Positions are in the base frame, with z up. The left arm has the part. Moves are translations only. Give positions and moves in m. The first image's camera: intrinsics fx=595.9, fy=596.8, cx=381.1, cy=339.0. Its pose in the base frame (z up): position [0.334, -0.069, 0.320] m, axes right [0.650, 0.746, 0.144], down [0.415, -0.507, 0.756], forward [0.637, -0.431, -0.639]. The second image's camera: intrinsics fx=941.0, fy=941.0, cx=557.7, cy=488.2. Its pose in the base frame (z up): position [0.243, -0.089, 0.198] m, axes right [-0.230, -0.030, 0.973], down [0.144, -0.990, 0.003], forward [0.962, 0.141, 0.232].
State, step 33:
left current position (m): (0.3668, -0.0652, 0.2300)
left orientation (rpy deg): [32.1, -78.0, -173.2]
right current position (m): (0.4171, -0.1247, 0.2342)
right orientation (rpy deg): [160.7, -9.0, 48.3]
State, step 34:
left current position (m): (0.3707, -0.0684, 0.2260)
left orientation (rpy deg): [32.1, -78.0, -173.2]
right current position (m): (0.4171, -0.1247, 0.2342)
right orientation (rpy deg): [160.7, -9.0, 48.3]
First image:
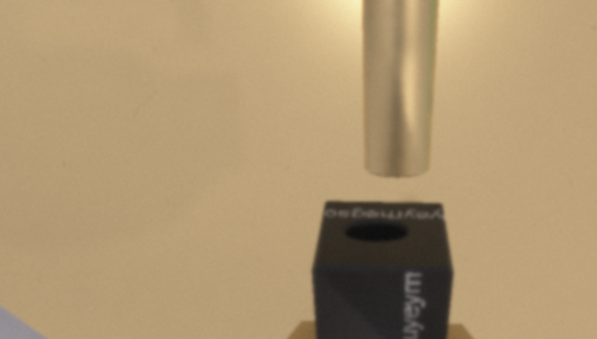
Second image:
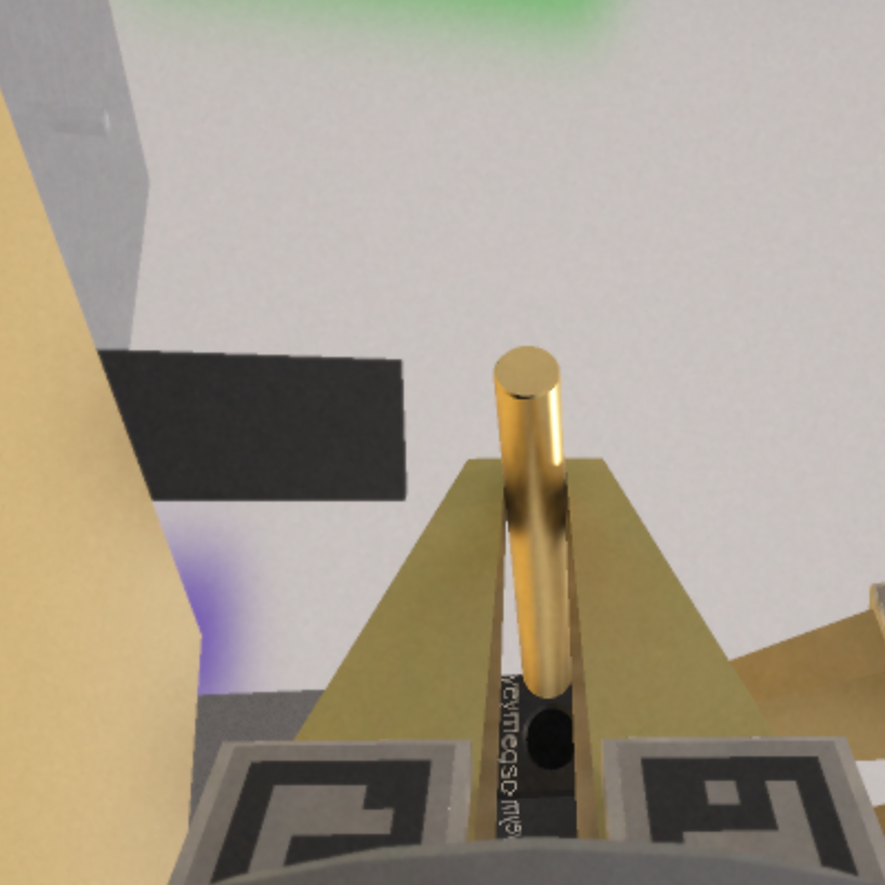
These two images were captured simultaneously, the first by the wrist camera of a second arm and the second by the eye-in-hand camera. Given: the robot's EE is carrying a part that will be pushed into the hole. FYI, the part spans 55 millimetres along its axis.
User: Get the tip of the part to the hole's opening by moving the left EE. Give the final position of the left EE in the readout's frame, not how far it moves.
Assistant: (0.3769, -0.0792, 0.2277)
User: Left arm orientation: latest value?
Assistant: [32.1, -78.0, -173.2]
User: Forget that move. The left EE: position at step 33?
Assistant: (0.3668, -0.0652, 0.2300)
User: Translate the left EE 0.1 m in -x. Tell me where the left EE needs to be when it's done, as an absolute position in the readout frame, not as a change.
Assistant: (0.2707, -0.0684, 0.2260)
